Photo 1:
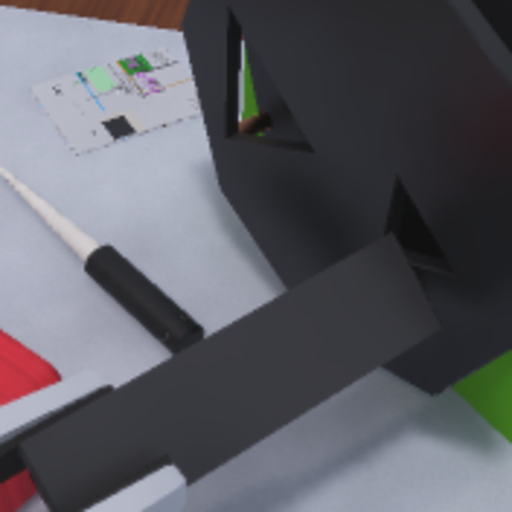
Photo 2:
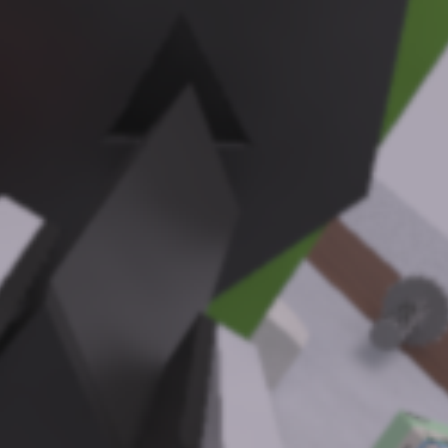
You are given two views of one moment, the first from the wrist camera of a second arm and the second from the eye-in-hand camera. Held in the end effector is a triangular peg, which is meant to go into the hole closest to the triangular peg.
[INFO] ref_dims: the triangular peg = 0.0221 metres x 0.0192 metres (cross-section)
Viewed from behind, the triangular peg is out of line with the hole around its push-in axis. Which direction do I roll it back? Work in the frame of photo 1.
Counterclockwise
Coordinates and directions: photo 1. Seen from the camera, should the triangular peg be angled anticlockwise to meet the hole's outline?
Yes
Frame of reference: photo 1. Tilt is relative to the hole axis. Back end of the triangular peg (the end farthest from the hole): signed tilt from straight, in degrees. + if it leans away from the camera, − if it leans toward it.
6°
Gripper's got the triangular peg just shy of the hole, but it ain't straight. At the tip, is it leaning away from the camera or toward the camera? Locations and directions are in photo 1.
Toward
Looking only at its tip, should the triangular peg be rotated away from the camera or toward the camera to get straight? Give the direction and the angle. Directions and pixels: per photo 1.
Away from the camera, 6°
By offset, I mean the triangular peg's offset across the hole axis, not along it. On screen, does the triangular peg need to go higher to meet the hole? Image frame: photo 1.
Yes
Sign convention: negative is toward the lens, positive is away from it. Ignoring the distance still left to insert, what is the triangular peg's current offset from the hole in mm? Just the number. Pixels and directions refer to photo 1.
3.8
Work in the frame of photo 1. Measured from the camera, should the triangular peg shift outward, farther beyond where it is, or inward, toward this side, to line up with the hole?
Inward
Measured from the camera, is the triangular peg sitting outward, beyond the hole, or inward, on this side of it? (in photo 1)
Outward
